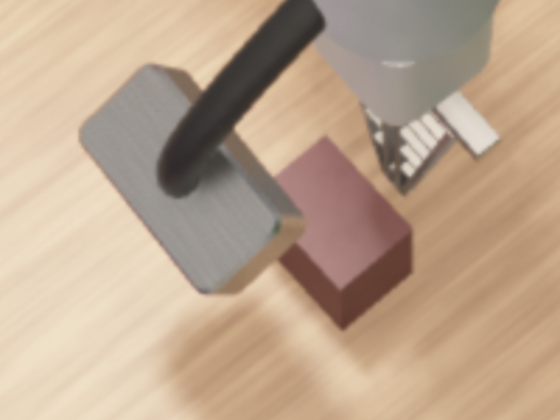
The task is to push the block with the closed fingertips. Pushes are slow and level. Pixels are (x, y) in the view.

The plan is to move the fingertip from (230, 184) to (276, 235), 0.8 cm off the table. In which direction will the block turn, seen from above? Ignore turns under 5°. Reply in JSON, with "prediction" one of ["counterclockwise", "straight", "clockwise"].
{"prediction": "counterclockwise"}
